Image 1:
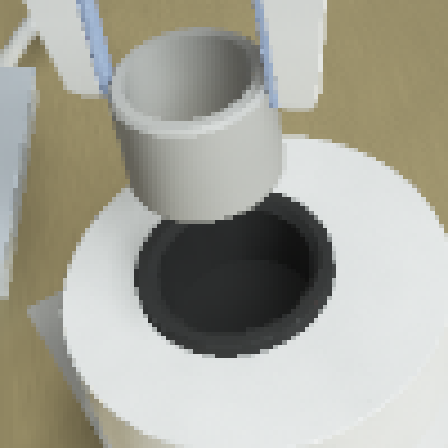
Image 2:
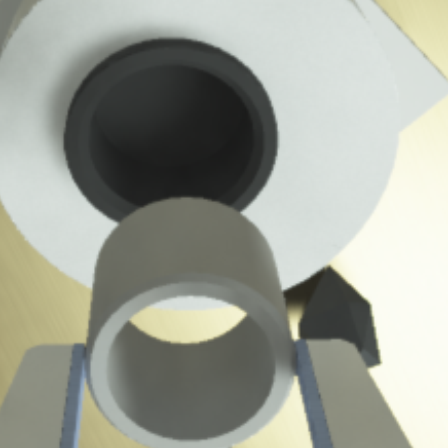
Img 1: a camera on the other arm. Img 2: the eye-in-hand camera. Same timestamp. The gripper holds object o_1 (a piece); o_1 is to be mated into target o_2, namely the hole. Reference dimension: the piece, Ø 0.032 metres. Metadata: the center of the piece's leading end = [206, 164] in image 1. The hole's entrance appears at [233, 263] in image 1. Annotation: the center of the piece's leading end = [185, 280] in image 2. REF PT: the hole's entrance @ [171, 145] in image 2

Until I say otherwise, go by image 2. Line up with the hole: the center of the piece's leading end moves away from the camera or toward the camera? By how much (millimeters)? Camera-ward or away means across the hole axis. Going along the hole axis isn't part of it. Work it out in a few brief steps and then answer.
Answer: Image 2: leading end at [185, 280], hole at [171, 145]
Image 1: leading end at [206, 164], hole at [233, 263]
Let g be the gap along the axis, d the offset away from image 2's camera, and s the offset to the right in image 2
s ≈ 1.4 mm
In image 2 it looks 23.3 mm out along the axis: 0.48 g + 0.88 d - 0.01 s = 23.3
In image 1 it looks 20.5 mm out along the axis: 0.63 g - 0.72 d - 0.3 s = 20.5
Solving: g = 39.1 mm, d = 5.2 mm
Answer: Toward, 5.2 mm

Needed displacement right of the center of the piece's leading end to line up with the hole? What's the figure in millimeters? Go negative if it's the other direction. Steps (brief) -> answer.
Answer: Leading end at [185, 280], hole at [171, 145]
Gap along the axis ≈ 39.1 mm
Pushed straight in, it lands at [179, 165]
Its miss has a component of 6.8 px right
Scale that way ≈ 4.69 px/mm
Offset = 6.8 / 4.69 = 1.4 mm
Answer: -1.4
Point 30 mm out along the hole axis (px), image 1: [212, 175]
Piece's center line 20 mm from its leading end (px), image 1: [191, 90]
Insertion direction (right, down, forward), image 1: [0.22, 0.55, 0.81]
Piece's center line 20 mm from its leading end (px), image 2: [189, 354]
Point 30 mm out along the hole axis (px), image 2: [174, 226]
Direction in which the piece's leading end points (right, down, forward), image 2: [0.00, -0.27, 0.96]
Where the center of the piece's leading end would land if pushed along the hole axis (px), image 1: [234, 281]

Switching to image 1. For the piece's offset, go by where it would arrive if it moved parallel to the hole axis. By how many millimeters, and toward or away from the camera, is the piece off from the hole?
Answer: 5.2 mm toward the camera.

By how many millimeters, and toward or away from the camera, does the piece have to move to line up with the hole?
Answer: 5.2 mm away from the camera.
